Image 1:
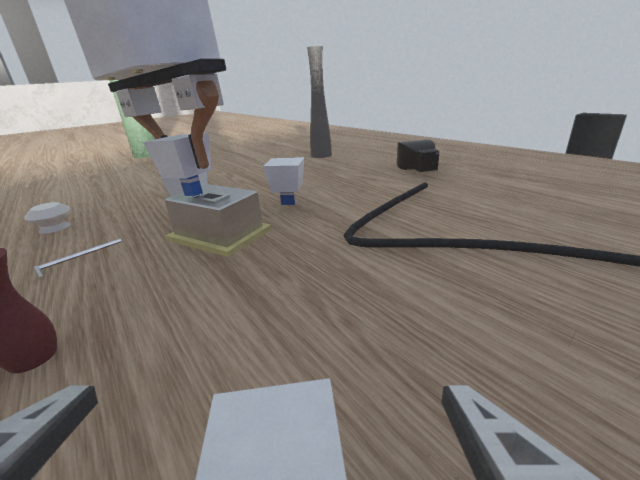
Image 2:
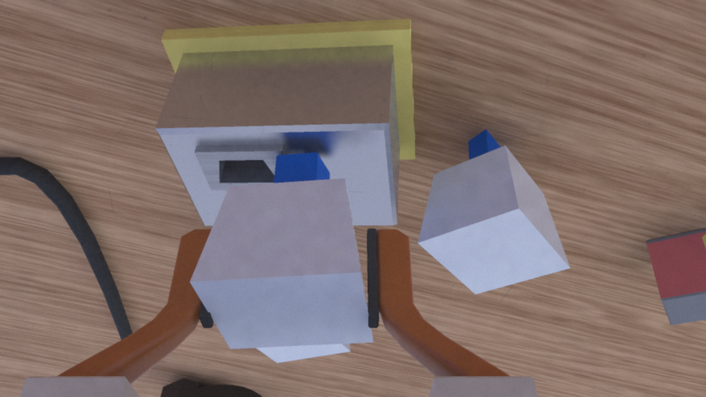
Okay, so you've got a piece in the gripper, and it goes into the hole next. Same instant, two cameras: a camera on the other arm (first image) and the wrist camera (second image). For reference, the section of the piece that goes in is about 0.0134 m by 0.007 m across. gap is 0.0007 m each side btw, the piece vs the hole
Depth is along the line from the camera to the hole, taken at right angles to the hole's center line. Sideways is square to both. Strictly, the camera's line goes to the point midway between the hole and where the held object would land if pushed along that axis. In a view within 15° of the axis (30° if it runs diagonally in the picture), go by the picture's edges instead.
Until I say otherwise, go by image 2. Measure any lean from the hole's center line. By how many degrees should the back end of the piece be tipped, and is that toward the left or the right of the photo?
4.0°, toward the left.
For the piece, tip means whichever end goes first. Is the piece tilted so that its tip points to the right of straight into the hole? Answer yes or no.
no
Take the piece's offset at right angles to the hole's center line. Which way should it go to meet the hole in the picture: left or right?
Left
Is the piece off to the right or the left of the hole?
It's off to the right.
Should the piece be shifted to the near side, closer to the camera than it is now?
No
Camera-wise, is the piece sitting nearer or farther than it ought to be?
nearer
